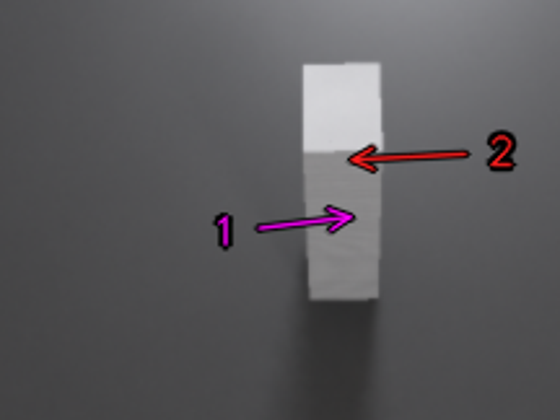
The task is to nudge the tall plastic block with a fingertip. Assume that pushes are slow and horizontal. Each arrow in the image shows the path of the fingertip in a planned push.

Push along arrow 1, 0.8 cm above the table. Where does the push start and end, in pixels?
From (259, 228) to (350, 217)

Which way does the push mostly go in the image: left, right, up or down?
right

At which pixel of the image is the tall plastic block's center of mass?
(342, 188)

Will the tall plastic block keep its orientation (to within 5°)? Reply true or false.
false
